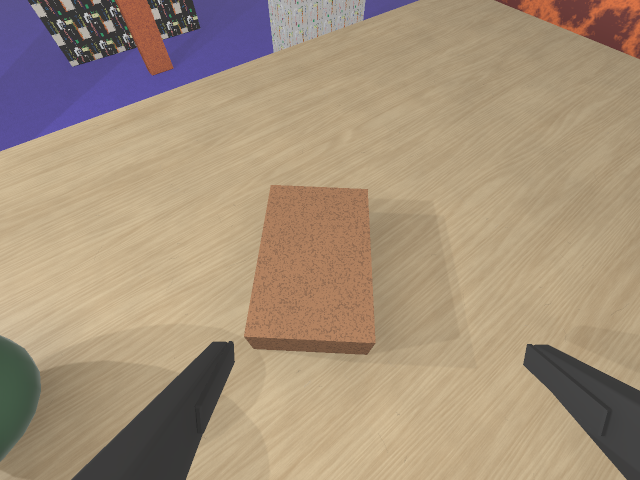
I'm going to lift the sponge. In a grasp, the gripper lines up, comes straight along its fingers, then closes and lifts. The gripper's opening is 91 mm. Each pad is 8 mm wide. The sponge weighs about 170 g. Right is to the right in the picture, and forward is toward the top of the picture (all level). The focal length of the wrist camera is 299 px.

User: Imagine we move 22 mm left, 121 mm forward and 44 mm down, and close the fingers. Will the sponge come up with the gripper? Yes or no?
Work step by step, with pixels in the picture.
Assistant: Open fingertips: (243, 171) and (383, 173)
Their height above the table: 48 mm
Way in: clear.
Between the pads: nothing. They close 22 mm to the side of it.
Answer: No
